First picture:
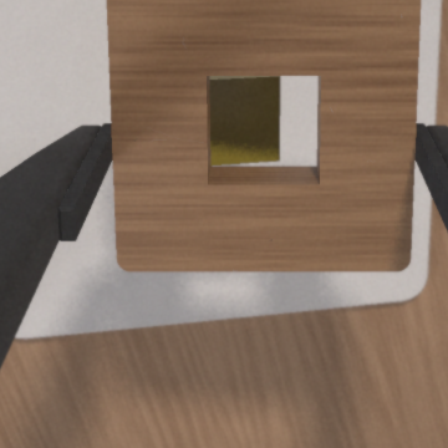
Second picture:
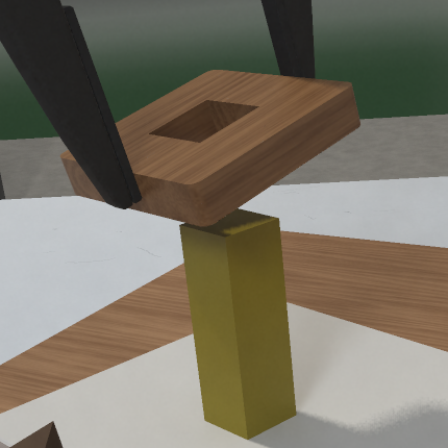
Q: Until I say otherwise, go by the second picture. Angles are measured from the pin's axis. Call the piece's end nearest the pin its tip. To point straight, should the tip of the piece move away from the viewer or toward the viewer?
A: toward

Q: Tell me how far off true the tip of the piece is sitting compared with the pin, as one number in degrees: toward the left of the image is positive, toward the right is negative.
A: -10.4°

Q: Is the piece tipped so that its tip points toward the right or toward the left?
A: Its tip points toward the right.

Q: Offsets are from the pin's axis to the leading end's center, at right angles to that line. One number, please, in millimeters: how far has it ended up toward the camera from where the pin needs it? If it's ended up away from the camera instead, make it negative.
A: -5.0 mm

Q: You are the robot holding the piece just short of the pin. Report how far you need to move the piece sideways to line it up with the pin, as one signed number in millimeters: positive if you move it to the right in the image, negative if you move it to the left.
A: +1.5 mm

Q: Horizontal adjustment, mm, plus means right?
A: 1.5 mm

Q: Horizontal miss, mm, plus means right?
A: -1.5 mm
